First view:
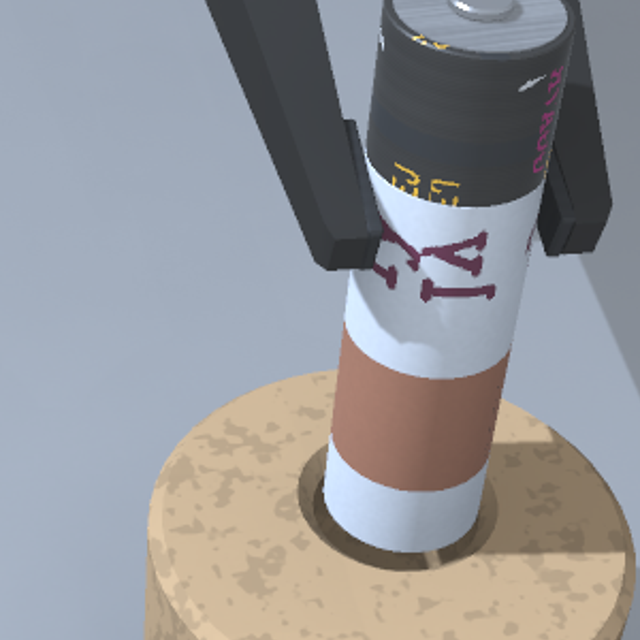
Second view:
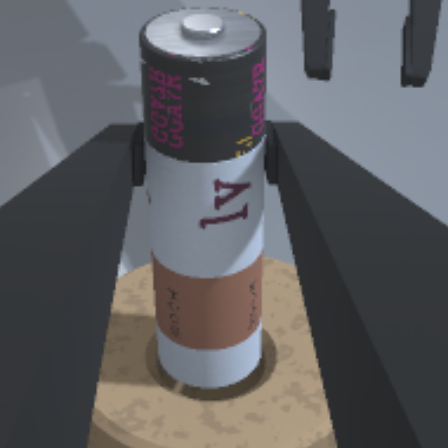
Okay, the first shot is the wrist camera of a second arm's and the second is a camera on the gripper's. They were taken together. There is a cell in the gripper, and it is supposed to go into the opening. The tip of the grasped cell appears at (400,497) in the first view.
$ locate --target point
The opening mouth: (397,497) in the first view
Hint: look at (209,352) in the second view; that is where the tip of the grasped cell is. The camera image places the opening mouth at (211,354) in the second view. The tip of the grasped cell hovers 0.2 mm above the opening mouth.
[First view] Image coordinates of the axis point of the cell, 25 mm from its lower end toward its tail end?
(427,333)
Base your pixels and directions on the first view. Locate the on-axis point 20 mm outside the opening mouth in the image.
(417,368)
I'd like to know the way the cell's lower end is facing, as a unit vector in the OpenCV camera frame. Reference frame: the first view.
[-0.06, 0.78, 0.62]
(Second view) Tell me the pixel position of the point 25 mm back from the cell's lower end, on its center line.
(207,248)
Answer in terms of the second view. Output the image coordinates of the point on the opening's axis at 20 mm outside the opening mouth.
(209,273)
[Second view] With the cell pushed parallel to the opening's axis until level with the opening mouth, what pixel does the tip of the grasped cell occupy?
(209,353)
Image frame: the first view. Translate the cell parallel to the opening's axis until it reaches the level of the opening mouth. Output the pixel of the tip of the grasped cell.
(400,498)
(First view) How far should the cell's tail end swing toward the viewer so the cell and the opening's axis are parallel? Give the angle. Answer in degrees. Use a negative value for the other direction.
0
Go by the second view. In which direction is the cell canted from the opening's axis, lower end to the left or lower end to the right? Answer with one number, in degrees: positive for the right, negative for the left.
0
